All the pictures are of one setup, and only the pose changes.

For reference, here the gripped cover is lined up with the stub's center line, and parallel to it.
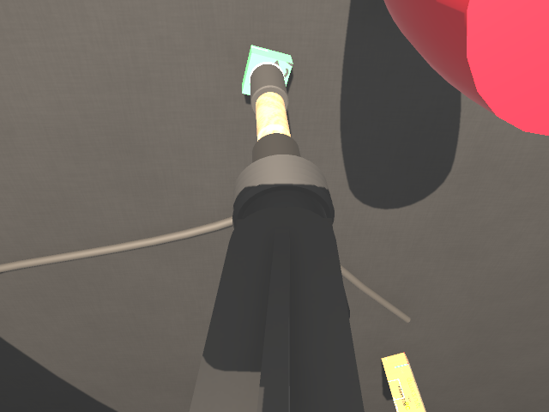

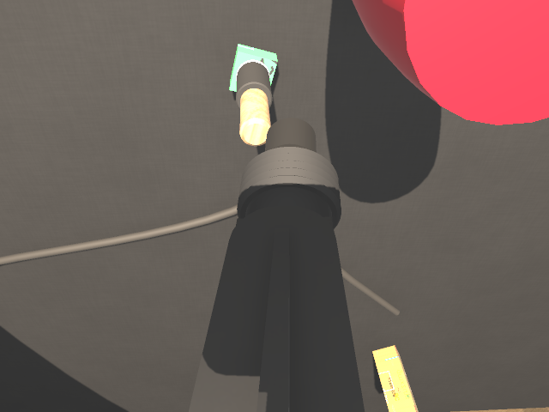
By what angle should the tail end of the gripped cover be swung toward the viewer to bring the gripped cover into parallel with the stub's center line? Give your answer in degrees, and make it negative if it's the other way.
6
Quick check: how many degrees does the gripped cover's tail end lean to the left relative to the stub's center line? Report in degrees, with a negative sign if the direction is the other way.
7
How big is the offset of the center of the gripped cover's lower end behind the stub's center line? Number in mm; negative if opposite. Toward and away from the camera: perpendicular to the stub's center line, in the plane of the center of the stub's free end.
-7.5
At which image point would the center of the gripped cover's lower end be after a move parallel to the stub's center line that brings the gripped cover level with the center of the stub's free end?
(286, 113)

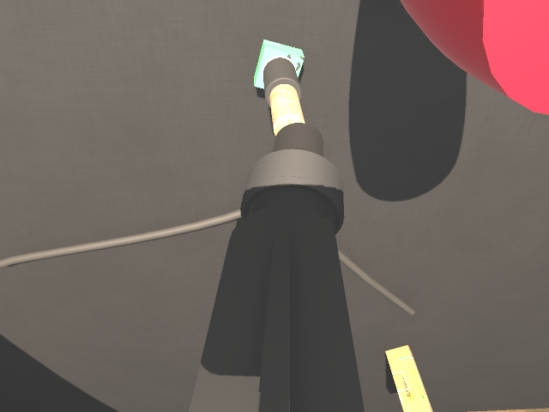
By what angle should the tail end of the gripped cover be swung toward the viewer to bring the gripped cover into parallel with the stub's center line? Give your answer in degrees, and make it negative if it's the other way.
3
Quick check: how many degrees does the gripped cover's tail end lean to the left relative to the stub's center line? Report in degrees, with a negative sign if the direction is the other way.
10
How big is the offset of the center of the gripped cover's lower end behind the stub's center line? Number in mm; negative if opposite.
-4.0
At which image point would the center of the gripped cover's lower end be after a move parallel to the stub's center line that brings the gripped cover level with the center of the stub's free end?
(294, 120)

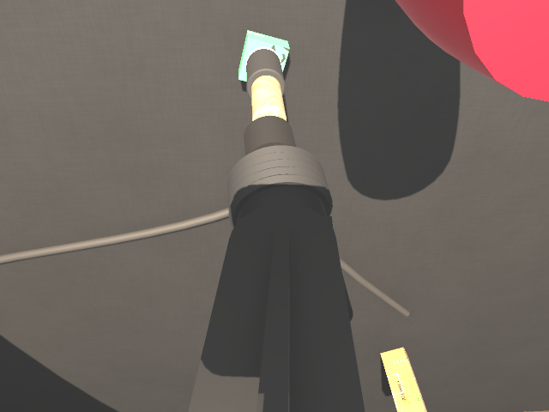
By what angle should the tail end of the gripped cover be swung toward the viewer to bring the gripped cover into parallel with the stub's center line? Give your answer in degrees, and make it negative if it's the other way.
8
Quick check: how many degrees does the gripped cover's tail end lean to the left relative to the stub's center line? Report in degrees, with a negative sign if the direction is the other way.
-2
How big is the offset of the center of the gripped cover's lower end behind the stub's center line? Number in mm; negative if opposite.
-1.3
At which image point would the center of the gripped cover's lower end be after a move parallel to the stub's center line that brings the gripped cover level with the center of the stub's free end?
(266, 120)
